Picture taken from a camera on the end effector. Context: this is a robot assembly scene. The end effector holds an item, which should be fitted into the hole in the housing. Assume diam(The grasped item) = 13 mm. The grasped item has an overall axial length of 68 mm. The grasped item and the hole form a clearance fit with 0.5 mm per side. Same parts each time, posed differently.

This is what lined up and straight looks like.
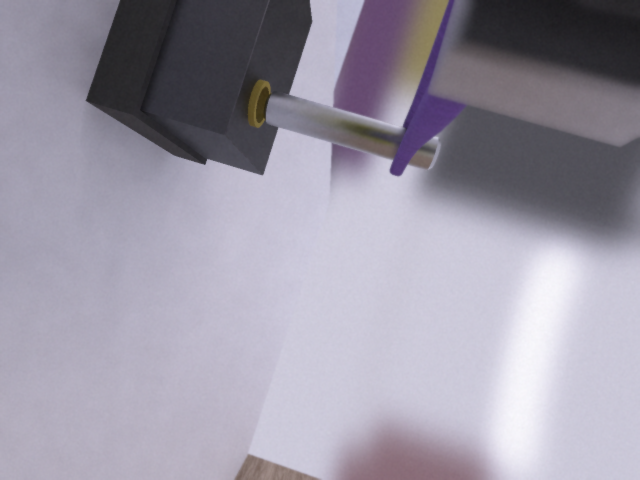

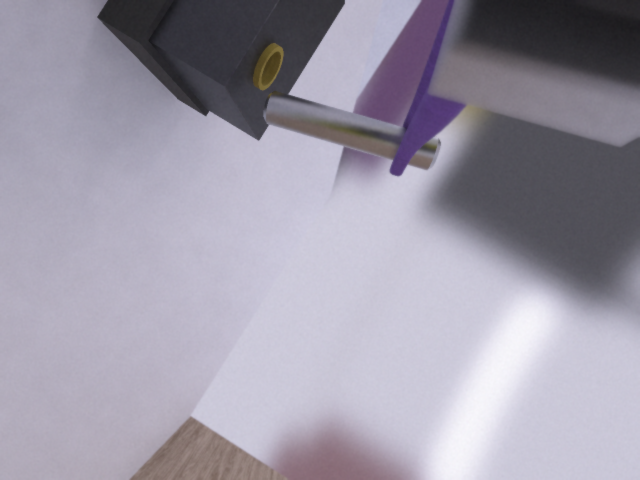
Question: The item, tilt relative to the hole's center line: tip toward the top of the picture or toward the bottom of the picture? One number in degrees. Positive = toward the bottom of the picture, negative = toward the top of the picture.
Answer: 14

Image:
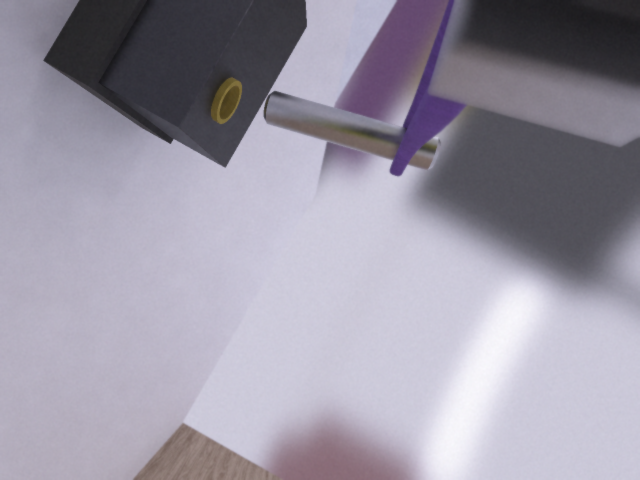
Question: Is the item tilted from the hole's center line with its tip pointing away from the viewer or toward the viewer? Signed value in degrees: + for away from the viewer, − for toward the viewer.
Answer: 1
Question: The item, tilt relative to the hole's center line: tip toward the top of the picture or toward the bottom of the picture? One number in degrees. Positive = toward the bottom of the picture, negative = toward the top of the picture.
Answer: 13

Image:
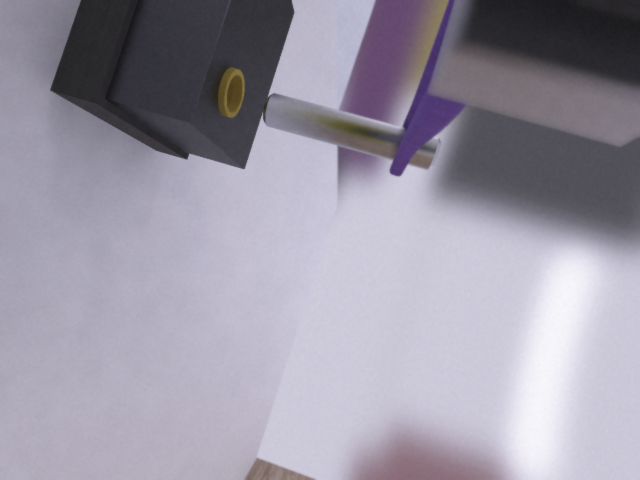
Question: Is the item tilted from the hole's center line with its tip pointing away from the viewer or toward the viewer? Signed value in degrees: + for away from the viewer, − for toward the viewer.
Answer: -2

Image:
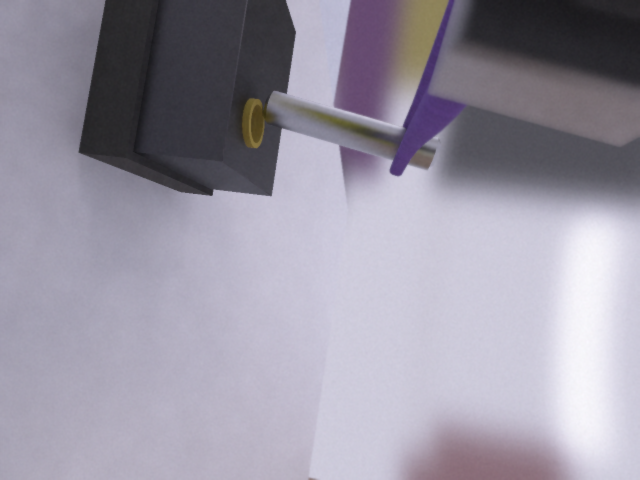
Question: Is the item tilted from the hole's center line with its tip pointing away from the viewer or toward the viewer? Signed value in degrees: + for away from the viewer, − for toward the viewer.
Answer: -1
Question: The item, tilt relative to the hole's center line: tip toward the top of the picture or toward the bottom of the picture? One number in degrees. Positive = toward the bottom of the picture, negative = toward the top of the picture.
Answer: -10

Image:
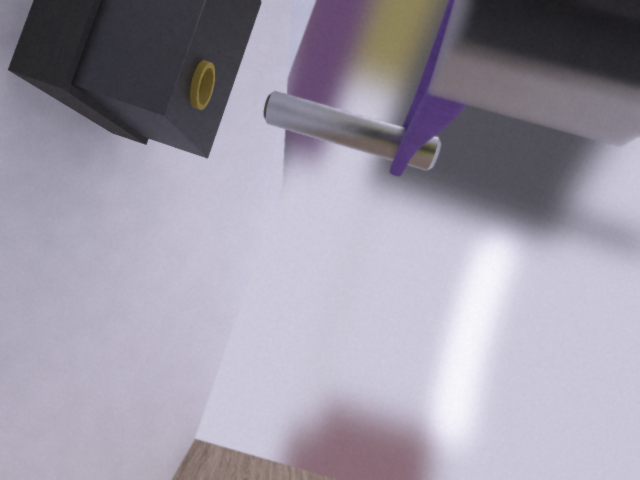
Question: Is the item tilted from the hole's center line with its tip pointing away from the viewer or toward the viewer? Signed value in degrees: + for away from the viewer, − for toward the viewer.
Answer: 7
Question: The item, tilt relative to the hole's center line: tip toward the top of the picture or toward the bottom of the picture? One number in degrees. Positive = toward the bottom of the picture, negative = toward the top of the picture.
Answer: 3

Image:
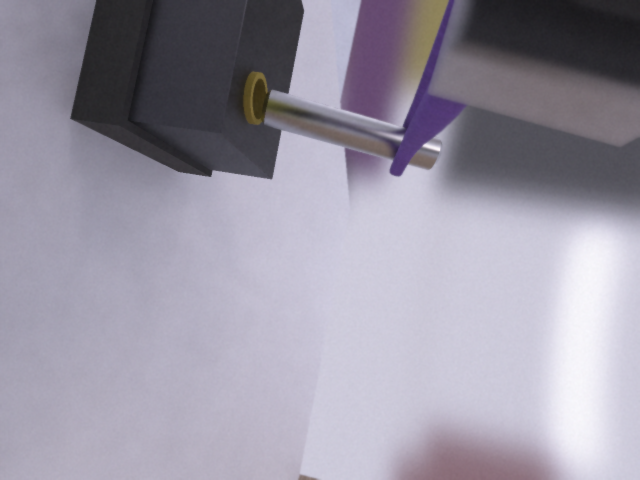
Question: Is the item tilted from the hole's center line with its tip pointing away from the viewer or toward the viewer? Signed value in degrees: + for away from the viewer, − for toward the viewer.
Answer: -13
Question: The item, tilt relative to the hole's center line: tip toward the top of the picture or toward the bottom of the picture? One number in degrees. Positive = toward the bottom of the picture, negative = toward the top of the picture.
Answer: -8

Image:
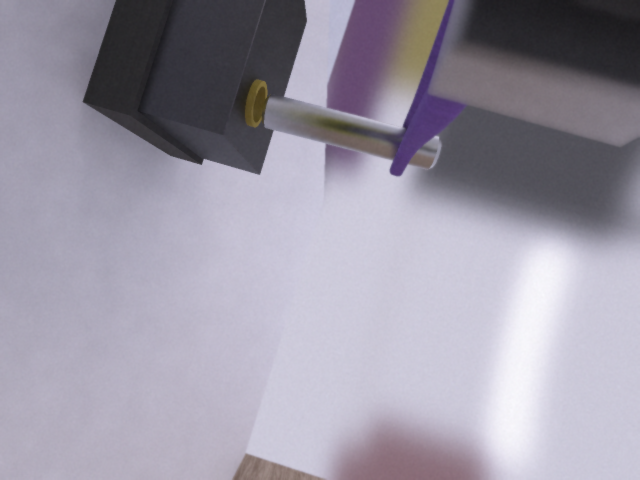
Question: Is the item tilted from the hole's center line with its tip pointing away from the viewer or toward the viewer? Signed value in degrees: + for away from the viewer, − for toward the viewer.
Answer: -3
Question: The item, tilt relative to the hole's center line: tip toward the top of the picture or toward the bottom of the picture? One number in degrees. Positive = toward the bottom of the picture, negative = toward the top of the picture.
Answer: 1
